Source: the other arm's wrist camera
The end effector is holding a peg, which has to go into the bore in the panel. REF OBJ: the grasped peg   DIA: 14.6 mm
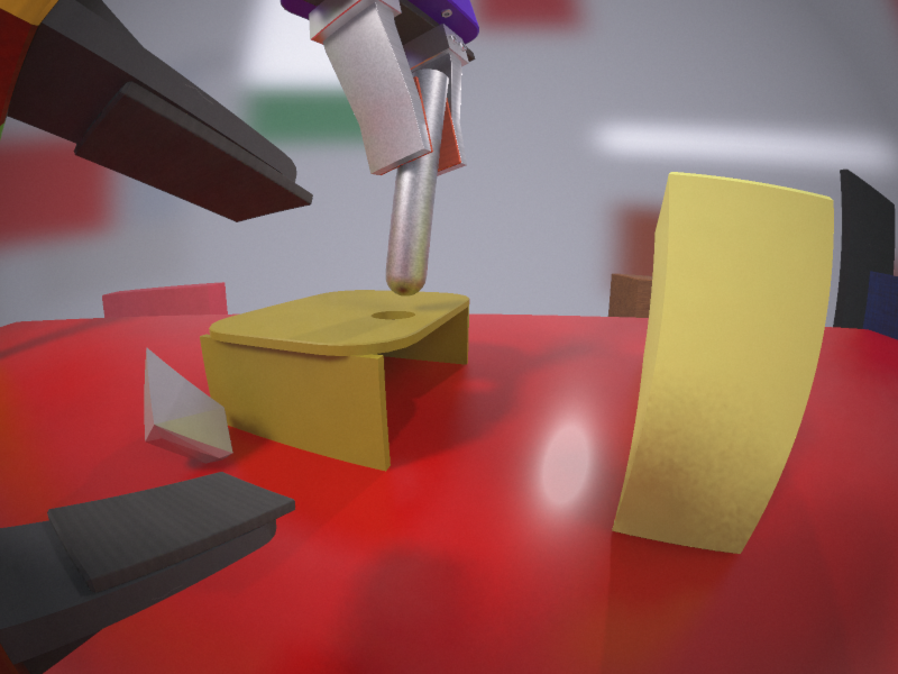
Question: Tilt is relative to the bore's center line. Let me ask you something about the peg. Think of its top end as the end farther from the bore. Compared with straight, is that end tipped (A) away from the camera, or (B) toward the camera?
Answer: A
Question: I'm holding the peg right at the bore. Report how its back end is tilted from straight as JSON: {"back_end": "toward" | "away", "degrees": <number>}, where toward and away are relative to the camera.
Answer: {"back_end": "away", "degrees": 4.8}
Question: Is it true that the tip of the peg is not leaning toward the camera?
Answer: No
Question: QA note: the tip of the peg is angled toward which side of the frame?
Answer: Left
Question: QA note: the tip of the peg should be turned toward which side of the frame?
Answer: Right
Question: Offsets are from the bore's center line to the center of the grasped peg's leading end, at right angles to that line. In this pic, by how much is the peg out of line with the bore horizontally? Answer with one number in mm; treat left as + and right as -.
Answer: -3.9 mm
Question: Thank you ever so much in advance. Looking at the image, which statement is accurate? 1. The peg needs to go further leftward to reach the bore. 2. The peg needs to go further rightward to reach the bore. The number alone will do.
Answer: 1
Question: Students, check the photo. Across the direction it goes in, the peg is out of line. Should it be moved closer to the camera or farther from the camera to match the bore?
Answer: Closer
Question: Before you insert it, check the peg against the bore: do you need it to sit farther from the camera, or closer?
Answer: Closer
